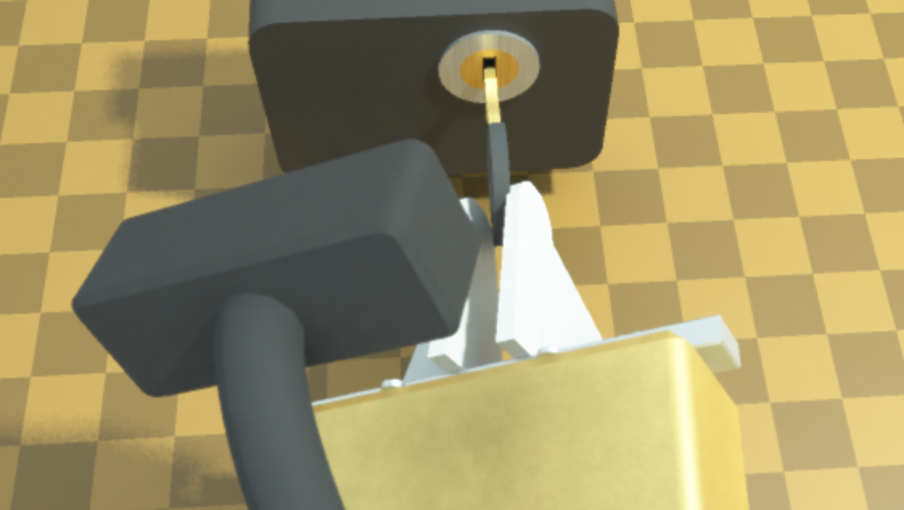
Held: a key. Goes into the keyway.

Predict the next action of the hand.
It's lined up and straight, so guide it straight in.
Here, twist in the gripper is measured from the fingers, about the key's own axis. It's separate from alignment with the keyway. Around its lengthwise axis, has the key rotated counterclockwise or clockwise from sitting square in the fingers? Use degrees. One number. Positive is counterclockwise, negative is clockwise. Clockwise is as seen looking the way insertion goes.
-26
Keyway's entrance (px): (489, 69)
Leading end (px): (489, 72)
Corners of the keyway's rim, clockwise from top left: (482, 57), (496, 56), (496, 82), (482, 82)
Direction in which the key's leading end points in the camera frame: [-0.08, -0.87, 0.48]
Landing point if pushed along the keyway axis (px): (489, 69)
